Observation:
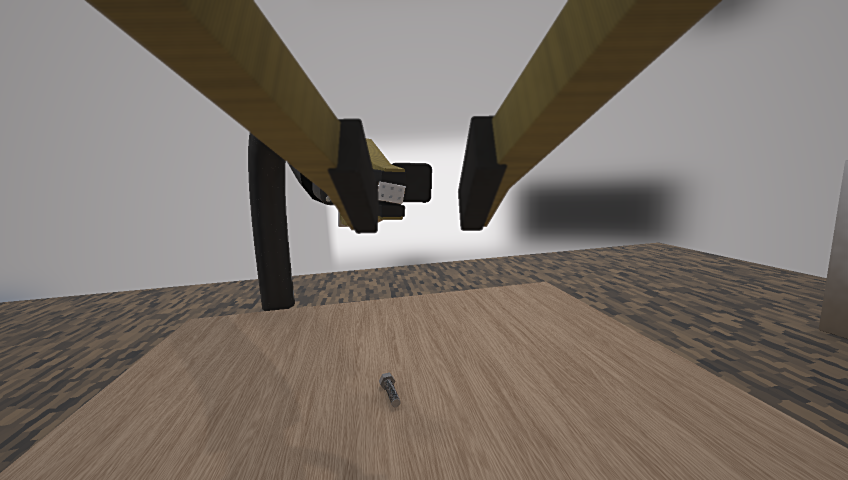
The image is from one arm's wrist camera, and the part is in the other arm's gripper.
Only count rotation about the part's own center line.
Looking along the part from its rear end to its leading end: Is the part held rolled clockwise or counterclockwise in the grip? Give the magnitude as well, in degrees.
Counterclockwise, 8.0 deg

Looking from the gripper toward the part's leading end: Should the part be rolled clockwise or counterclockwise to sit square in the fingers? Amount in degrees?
Clockwise, 8.0 deg

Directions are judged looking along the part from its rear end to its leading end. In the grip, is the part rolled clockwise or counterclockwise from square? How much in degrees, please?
Counterclockwise, 8.0 deg
